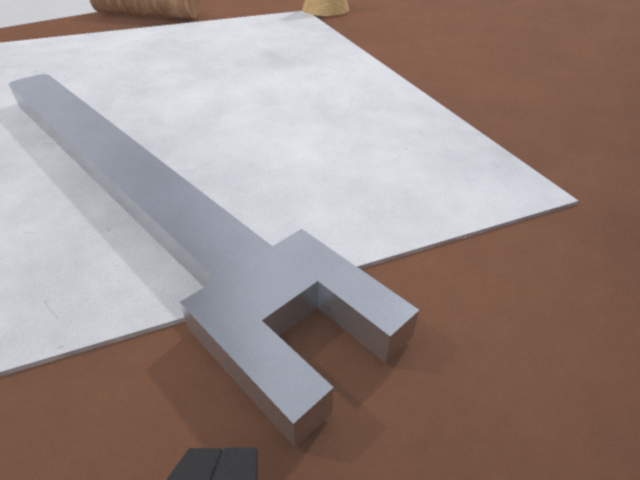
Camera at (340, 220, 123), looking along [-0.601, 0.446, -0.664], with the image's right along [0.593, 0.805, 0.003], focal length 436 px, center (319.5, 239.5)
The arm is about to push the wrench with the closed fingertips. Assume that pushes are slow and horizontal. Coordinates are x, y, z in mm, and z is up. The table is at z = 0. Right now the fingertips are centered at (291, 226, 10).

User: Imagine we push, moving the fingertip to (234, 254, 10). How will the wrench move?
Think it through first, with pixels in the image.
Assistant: The push goes from (222, 465) to (219, 280).
In the image, it goes mostly up.
The center of mass is at (147, 189). Projected to the push's height, it's at (146, 183).
The push's line passes right of the center of mass.
Pushing up, right of the center of mass, turns it counterclockwise.
Answer: It slides, and turns counterclockwise by about 10° (seen from above).
